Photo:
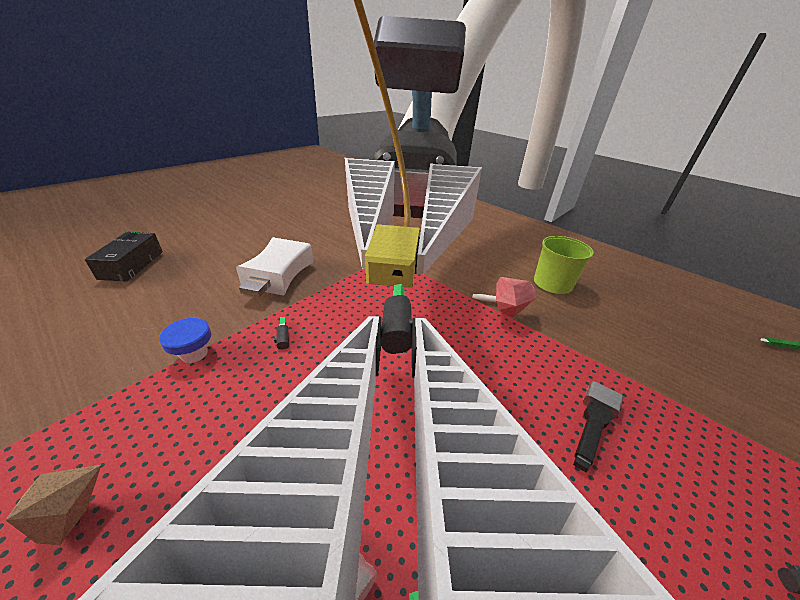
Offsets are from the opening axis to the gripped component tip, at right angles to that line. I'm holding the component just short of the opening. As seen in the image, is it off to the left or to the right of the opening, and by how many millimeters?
To the right, 1.6 mm
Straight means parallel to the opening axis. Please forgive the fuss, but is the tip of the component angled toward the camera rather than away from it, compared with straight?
No
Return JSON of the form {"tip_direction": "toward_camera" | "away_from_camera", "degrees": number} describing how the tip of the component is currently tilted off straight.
{"tip_direction": "away_from_camera", "degrees": 11}
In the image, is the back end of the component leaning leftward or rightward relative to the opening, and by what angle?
Rightward, 4°
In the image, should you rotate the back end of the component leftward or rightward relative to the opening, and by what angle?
Leftward, 4°
